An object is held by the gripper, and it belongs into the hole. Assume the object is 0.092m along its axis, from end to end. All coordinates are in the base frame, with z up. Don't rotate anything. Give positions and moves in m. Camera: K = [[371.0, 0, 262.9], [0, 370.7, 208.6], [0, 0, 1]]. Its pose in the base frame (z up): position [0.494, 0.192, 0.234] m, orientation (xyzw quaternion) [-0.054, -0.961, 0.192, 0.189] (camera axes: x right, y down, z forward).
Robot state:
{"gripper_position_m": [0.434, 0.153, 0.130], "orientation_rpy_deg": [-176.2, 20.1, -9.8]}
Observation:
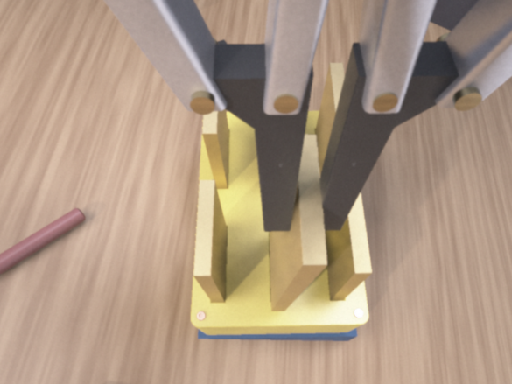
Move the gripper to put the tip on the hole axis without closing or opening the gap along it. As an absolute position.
[0.433, 0.147, 0.130]
